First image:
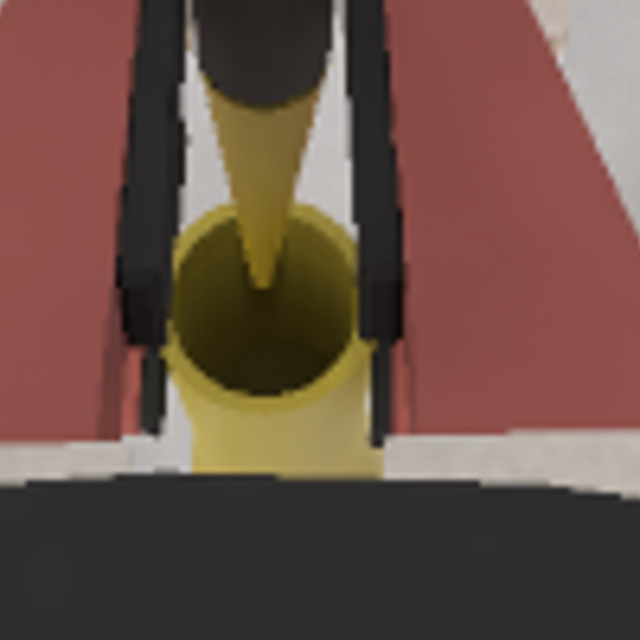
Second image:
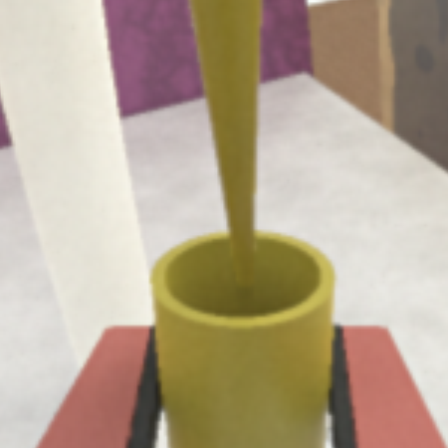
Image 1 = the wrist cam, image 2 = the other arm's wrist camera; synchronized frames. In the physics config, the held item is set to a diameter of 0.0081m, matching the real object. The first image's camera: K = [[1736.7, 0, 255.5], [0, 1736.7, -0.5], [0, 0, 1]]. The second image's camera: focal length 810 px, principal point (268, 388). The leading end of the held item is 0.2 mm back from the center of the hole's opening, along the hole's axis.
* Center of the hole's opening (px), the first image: (264, 302)
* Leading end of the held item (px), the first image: (261, 278)
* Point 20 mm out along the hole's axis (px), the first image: (253, 227)
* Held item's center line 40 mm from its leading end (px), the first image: (263, 73)
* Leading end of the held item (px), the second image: (245, 282)
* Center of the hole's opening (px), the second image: (242, 274)
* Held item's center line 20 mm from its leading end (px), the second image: (230, 75)
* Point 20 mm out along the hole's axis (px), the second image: (237, 66)
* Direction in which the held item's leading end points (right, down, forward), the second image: [0.04, 0.75, 0.66]
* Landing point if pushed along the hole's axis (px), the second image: (245, 284)
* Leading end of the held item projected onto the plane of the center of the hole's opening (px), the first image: (261, 279)
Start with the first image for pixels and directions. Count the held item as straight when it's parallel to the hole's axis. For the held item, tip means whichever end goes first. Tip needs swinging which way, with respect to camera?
Away from the camera.
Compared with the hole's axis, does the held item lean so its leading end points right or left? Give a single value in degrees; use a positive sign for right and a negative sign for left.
-3
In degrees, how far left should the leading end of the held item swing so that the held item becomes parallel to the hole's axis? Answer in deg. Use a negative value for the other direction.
-3
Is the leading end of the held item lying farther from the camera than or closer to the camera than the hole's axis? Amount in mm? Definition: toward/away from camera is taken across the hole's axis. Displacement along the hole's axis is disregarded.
Farther, 1.9 mm
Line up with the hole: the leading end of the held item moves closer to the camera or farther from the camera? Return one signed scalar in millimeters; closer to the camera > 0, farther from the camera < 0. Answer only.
1.9
